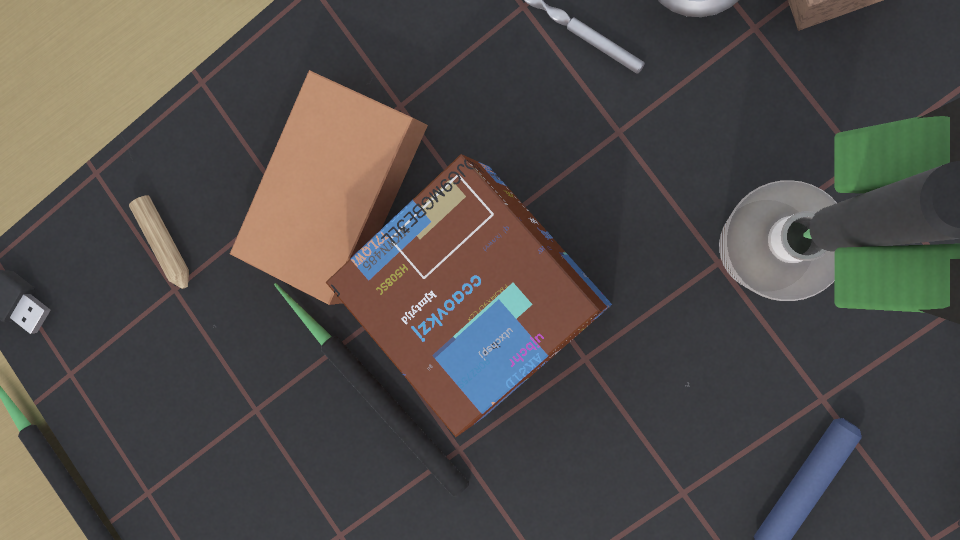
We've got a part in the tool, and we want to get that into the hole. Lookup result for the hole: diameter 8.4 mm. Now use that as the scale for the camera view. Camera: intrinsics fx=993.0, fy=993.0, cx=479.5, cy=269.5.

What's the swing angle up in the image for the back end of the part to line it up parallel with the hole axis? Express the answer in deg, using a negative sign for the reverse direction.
0
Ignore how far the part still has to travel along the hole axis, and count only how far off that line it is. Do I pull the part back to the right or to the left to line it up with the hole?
right
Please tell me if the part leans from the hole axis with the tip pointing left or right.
Left
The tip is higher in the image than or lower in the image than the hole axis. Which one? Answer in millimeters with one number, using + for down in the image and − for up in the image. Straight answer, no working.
-0.1
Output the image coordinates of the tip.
(805, 234)
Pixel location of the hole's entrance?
(806, 236)
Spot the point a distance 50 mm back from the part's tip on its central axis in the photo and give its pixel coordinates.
(852, 224)
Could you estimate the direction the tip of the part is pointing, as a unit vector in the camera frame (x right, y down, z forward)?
[0.17, 0.00, 0.99]
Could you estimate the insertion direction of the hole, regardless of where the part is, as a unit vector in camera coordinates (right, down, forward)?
[0.22, -0.01, 0.98]
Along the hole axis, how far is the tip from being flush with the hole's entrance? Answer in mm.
Unclear from nearly end-on: roughly 0 to 13 mm. A look from the side would help.
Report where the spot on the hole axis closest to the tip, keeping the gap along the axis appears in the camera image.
(809, 235)
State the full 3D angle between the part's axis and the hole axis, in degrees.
3°
